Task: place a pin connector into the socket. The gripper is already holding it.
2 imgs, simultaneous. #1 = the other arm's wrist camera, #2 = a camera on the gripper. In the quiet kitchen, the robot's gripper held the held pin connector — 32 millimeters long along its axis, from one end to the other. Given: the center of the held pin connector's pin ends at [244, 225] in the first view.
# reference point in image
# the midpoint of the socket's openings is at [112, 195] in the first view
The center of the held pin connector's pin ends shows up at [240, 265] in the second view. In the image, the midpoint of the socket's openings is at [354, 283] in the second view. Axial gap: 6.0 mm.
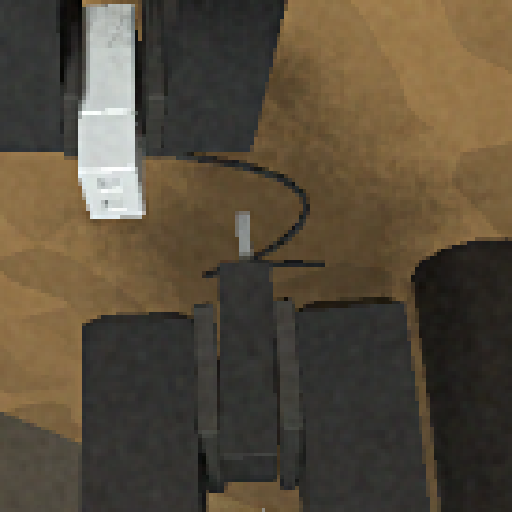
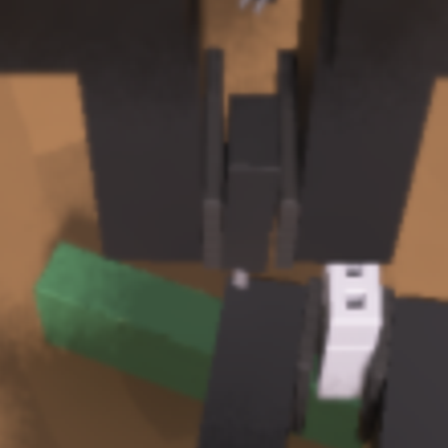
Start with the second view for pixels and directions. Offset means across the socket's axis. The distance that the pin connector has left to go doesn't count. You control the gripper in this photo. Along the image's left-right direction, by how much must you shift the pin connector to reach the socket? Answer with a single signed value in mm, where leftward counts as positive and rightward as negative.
-16.4 mm
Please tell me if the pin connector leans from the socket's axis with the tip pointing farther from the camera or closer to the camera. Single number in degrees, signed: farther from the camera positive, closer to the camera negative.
-2
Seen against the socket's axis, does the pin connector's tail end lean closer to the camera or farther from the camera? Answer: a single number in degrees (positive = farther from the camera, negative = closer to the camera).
2
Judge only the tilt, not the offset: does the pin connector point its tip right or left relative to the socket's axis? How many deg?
left, 2 degrees
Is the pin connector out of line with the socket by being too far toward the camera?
Yes
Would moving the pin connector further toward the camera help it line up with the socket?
No
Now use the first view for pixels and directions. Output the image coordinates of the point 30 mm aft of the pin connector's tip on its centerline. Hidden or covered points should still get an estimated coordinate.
[249, 456]
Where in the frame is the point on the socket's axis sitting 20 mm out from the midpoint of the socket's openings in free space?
[112, 337]
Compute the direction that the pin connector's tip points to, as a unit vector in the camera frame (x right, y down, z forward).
[0.04, -0.80, 0.59]
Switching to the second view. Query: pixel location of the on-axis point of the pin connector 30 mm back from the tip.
[253, 137]
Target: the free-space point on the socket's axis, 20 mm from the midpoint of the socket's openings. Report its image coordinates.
[369, 210]
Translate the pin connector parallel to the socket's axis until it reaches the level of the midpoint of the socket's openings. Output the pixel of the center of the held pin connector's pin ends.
[239, 285]
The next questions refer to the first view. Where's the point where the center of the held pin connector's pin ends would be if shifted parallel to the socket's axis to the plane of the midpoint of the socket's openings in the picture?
[241, 184]
